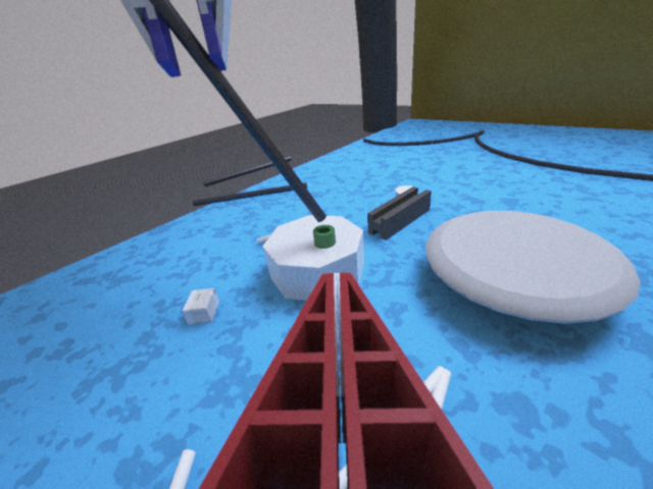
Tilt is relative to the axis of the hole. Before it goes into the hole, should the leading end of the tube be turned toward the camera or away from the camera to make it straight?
toward
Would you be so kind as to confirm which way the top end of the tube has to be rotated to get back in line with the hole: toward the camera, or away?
Away
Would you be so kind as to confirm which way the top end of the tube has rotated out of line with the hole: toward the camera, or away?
Toward
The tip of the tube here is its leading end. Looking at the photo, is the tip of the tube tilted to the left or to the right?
To the right.
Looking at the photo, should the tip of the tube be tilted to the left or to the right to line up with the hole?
To the left.
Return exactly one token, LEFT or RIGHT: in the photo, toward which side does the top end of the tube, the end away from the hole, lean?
LEFT
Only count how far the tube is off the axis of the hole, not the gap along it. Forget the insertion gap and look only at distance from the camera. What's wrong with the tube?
Too far from the camera.
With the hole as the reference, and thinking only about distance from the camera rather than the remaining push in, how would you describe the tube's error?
Further from the camera than the target
